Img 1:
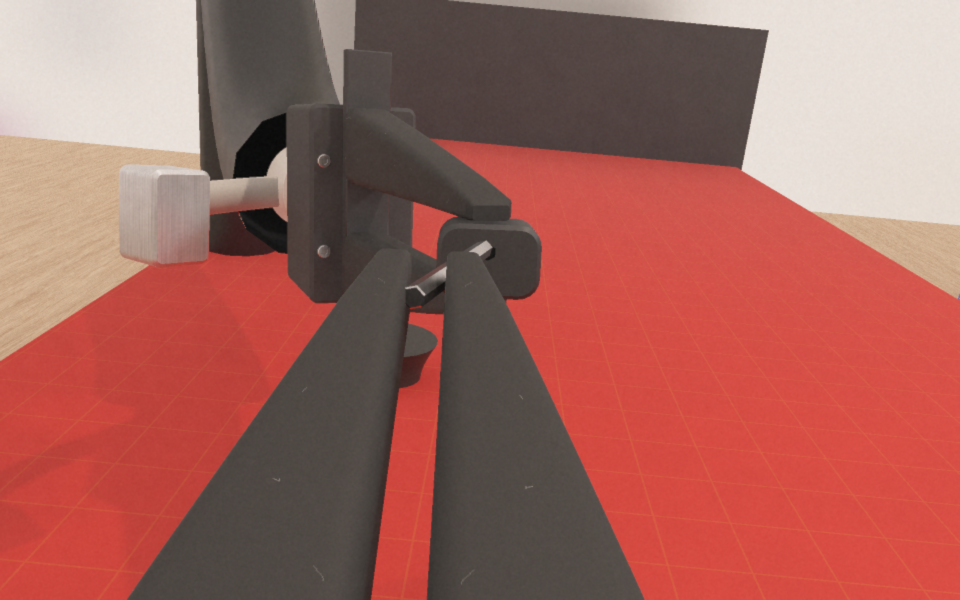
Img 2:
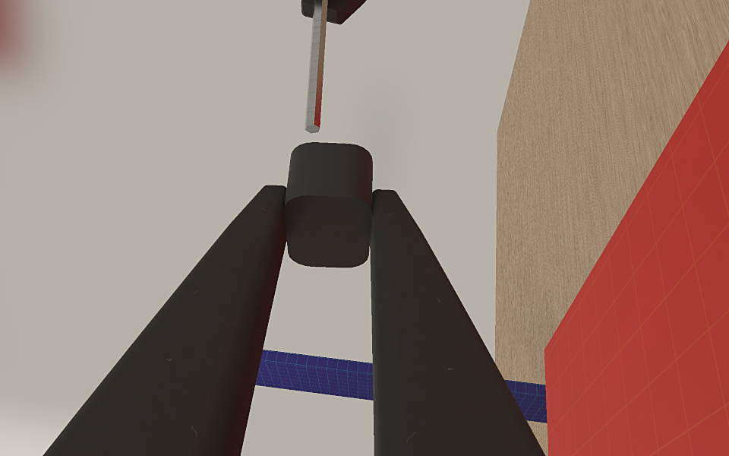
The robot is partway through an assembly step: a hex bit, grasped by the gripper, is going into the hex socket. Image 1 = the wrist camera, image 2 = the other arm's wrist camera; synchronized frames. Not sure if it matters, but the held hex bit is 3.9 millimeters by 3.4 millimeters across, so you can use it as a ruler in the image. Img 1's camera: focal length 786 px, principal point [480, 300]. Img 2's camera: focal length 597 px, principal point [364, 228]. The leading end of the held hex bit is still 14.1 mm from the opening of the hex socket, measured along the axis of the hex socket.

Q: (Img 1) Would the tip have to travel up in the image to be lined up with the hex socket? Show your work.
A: Tip at [484, 248], hex socket at [487, 252]
Gap along the axis ≈ 14.1 mm
Pushed straight in, it lands at [482, 239]
Its miss has a component of 12.6 px up in the image
Scale that way ≈ 4.18 px/mm
Offset = 12.6 / 4.18 = 3.0 mm
Answer: No

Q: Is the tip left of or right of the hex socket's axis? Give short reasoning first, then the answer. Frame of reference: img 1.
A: Tip at [484, 248], hex socket at [487, 252]
Gap along the axis ≈ 14.1 mm
Pushed straight in, it lands at [482, 239]
Its miss has a component of 5.5 px left
Scale that way ≈ 4.21 px/mm
Offset = 5.5 / 4.21 = 1.3 mm
Answer: Left

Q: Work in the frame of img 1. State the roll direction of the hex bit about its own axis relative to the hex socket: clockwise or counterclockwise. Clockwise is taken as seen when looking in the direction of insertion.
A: Clockwise

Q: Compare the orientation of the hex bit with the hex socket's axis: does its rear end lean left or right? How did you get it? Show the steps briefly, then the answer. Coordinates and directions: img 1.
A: Tip at [484, 248]
50 mm back along its center line: [423, 290]
If it were straight, that would be at [493, 296]
The difference has a component of 69.0 px left
At about 6.34 px/mm, that's 69.0 / 6.34 = 10.9 mm
Its rear end leans asin(10.9 / 50) = 13° that way, so its tip points right
Answer: Left

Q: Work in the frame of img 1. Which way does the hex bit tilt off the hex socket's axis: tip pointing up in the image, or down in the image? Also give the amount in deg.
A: 1 degree down

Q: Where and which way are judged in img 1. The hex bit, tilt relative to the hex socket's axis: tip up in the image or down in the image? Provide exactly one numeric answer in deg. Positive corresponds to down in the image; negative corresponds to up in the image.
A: 1
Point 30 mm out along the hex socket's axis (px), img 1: [492, 275]
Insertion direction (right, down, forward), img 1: [-0.02, -0.21, 0.98]
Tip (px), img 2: [312, 129]
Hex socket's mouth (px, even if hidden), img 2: [321, 177]
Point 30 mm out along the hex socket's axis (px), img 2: [327, 92]
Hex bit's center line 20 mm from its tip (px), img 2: [316, 64]
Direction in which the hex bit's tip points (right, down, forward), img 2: [-0.02, 0.91, -0.42]
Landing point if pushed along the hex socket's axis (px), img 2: [307, 172]
